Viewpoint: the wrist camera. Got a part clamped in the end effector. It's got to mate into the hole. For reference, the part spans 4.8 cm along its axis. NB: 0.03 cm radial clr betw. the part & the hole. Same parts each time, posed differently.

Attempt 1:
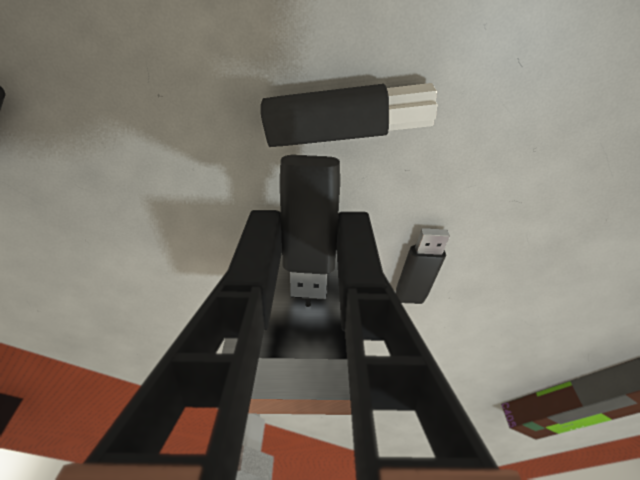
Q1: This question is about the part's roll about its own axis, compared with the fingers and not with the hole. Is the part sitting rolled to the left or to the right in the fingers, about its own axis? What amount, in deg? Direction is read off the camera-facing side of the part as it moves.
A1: Left, 4°

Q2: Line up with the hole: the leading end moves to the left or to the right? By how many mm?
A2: 0 mm

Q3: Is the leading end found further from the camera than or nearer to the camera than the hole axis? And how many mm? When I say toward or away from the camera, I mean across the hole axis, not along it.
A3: Nearer, 2 mm

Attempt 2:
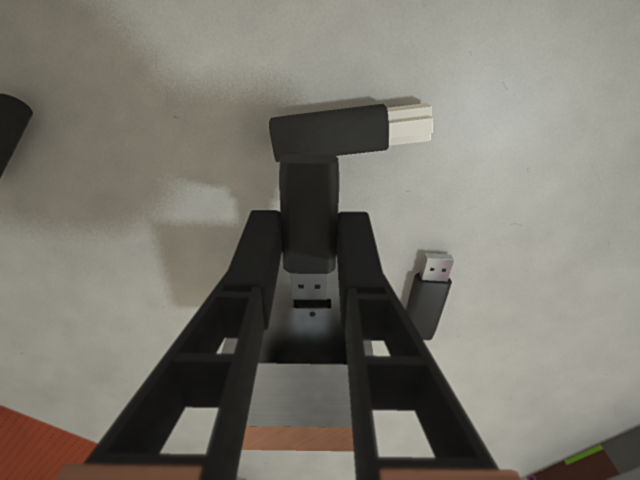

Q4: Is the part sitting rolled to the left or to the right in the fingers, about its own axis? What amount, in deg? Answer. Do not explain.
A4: 0°

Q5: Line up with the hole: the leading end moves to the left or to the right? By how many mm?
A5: Right, 1 mm

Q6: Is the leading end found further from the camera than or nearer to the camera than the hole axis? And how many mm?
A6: Further, 2 mm

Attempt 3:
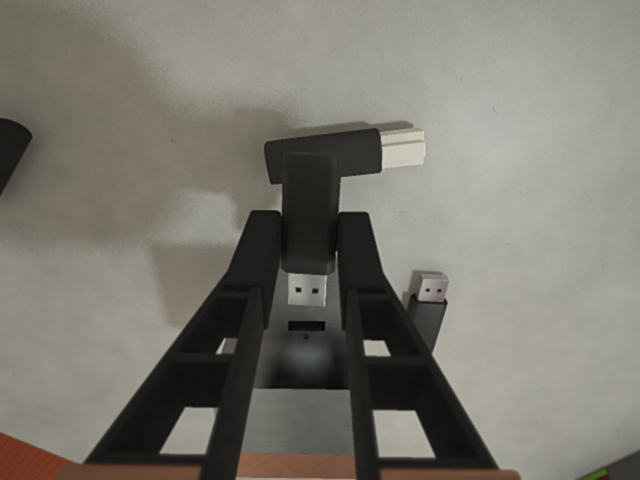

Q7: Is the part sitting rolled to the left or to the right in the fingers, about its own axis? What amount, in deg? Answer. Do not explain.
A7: Left, 3°

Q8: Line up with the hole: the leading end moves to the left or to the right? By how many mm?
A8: 0 mm

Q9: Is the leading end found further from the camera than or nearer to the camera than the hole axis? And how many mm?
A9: Further, 1 mm

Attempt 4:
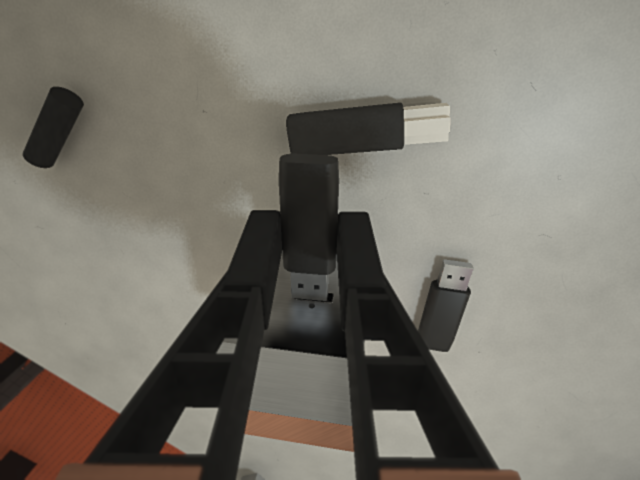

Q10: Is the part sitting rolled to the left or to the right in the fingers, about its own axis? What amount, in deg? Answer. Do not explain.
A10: Left, 7°

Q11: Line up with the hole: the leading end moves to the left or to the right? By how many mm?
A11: Right, 2 mm

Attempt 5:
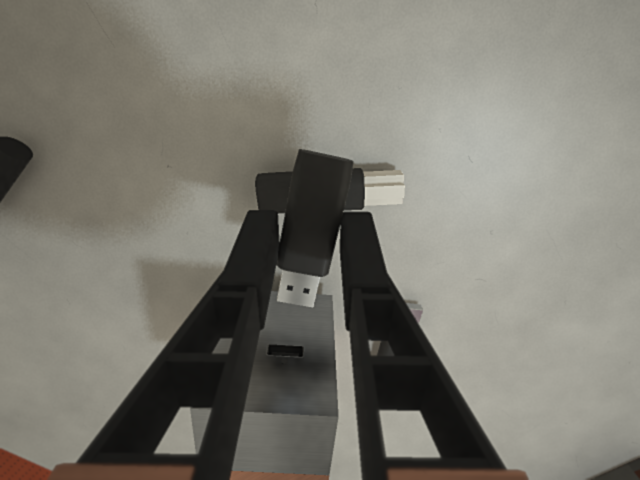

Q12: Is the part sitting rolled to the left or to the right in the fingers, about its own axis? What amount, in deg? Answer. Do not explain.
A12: Right, 1°

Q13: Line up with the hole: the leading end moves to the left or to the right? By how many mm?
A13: Left, 2 mm

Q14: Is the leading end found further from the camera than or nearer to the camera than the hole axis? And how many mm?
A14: Nearer, 1 mm
